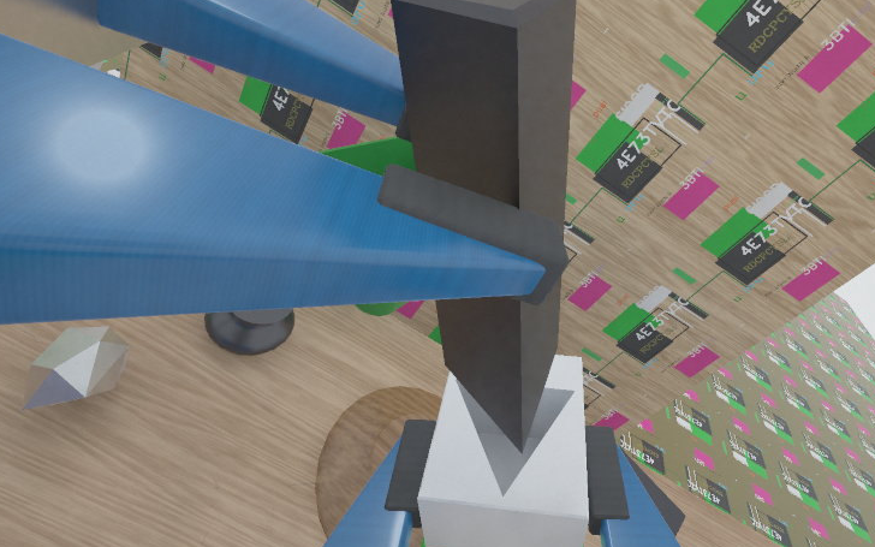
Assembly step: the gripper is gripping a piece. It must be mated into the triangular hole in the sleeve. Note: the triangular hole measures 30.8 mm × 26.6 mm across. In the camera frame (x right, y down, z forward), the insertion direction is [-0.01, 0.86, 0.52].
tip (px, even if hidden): (508, 388)
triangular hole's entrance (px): (511, 417)
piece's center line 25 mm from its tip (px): (505, 300)
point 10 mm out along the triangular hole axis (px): (512, 390)

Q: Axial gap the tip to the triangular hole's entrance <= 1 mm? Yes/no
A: no
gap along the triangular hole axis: 19 mm
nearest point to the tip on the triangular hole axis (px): (512, 364)
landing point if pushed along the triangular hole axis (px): (507, 441)

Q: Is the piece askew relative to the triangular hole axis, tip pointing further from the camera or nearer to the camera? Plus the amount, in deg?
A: 1 deg further

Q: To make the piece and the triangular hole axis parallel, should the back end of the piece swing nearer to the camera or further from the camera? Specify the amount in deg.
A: 1 deg further

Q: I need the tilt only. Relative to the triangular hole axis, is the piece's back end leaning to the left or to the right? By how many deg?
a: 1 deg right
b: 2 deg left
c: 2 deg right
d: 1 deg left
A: b

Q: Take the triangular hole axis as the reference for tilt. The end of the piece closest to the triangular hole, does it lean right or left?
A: It leans right.

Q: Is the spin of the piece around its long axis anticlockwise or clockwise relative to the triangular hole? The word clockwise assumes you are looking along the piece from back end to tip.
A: anticlockwise

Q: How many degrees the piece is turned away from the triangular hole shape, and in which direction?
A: 16° counterclockwise

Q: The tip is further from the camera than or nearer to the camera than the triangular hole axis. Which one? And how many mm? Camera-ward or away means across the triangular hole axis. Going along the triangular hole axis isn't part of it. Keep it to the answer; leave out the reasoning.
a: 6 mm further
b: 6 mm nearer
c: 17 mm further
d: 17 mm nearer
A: b

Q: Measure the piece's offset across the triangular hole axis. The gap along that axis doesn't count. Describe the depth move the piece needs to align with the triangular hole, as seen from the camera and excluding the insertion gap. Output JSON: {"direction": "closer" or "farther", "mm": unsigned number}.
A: {"direction": "farther", "mm": 6}
